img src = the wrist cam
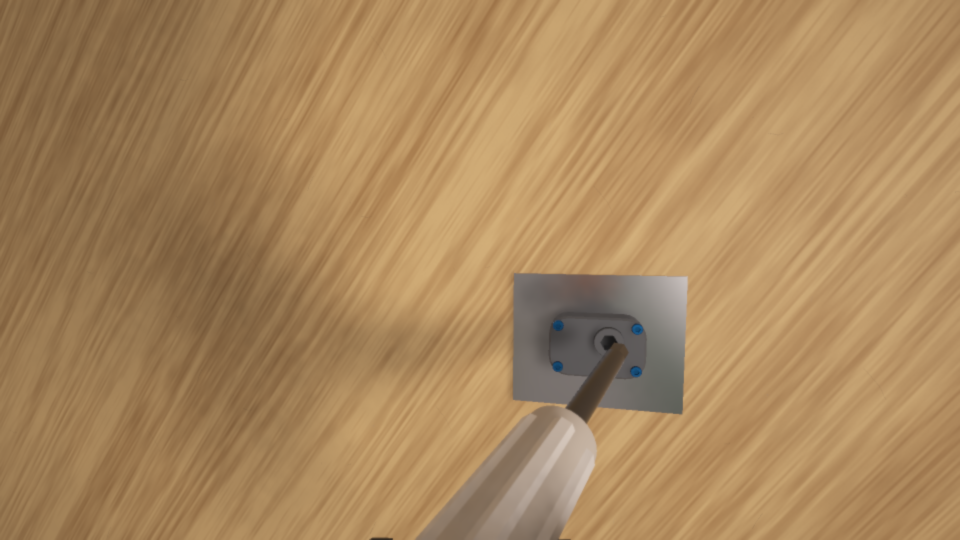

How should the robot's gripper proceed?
Tilt the held driver's rear end 17 degrees right and 7 degrees up in the image, pivoting on its tip. Shift the held driver 0.0024 m left and 0.0051 m down in the image. Then push it straight in.
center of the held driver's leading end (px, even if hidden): (619, 350)
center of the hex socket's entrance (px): (609, 343)
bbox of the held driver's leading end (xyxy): [611, 343, 627, 357]
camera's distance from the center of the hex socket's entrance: 26.2 cm
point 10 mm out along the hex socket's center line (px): (610, 347)
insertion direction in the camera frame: [0.22, -0.07, 0.97]
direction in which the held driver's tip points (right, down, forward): [0.50, -0.19, 0.84]
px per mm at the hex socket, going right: 1.8
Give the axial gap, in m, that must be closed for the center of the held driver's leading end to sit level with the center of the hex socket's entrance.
Can't tell exactly when looking along the axis: about 0.0210 to 0.0480 m. A side view would help.
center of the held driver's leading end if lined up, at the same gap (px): (613, 360)
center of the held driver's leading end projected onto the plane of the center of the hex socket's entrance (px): (613, 334)
